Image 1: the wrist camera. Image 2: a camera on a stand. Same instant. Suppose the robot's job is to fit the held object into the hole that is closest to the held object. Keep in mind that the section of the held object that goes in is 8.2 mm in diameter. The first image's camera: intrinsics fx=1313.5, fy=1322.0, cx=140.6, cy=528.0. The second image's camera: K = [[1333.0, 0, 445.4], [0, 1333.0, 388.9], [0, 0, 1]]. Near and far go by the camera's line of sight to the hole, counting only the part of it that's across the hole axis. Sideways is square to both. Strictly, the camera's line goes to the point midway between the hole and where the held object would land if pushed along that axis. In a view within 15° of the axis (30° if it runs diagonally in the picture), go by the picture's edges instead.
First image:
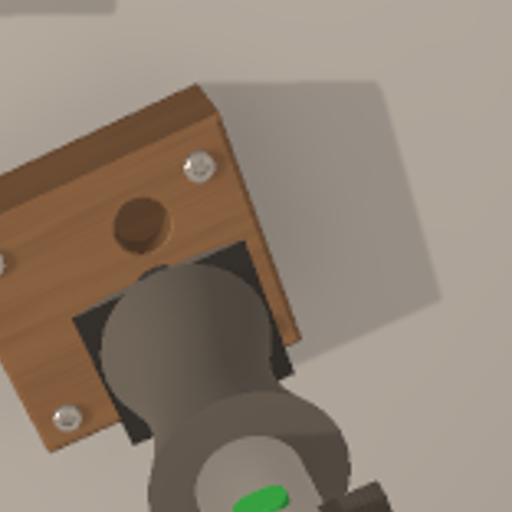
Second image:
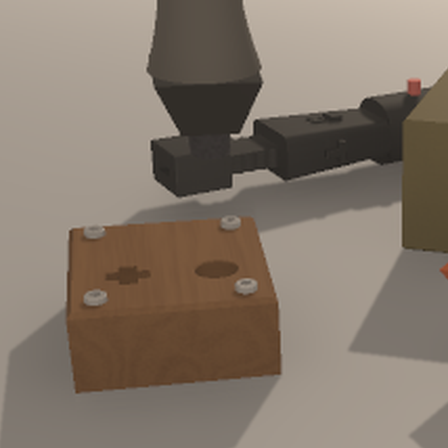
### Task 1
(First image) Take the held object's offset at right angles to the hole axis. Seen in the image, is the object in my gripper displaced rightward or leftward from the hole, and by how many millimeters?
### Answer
Leftward, 1.5 mm
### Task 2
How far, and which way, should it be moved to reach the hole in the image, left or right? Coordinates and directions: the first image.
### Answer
1.5 mm right
